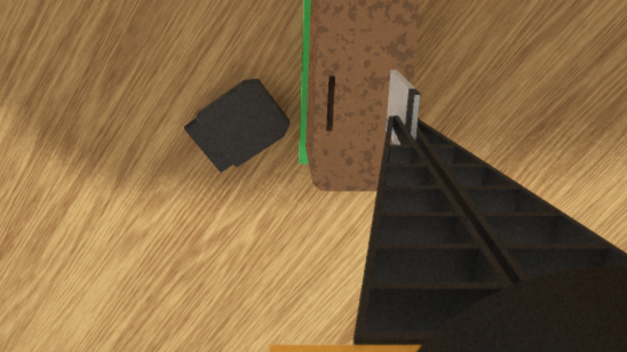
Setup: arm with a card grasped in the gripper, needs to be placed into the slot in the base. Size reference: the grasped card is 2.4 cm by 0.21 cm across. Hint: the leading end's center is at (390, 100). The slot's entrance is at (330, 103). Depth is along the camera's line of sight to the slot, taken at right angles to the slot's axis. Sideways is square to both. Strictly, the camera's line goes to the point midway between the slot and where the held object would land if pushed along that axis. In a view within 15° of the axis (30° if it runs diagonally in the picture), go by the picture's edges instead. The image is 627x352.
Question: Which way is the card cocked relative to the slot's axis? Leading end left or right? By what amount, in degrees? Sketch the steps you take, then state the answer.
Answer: Leading end at (390, 100)
30 mm back along its center line: (412, 128)
If it were straight, that would be at (411, 131)
The difference has a component of 2.0 px right
At about 3.18 px/mm, that's 2.0 / 3.18 = 0.6 mm
Its rear end leans asin(0.6 / 30) = 1° that way, so its leading end points left
Answer: left, 1 deg
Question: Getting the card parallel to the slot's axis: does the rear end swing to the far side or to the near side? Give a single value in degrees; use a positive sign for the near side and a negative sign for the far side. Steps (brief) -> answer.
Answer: Leading end at (390, 100)
30 mm back along its center line: (412, 128)
If it were straight, that would be at (411, 131)
The difference has a component of 3.2 px to the near side
At about 2.77 px/mm, that's 3.2 / 2.77 = 1.2 mm
Its rear end leans asin(1.2 / 30) = 2° that way, so its leading end points to the far side
Answer: -2
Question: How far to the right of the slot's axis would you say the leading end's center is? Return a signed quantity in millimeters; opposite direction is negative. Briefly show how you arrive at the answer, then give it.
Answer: Leading end at (390, 100), slot at (330, 103)
Gap along the axis ≈ 24.2 mm
Pushed straight in, it lands at (377, 81)
Its miss has a component of 52.2 px right
Scale that way ≈ 2.43 px/mm
Offset = 52.2 / 2.43 = 21.5 mm
Answer: 21.5
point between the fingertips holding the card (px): (400, 121)
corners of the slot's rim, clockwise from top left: (328, 75), (335, 75), (332, 130), (326, 130)
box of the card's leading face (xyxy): [385, 69, 396, 130]
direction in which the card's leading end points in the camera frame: [0.00, -0.34, 0.94]
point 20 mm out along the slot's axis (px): (337, 121)
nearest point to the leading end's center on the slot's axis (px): (338, 125)
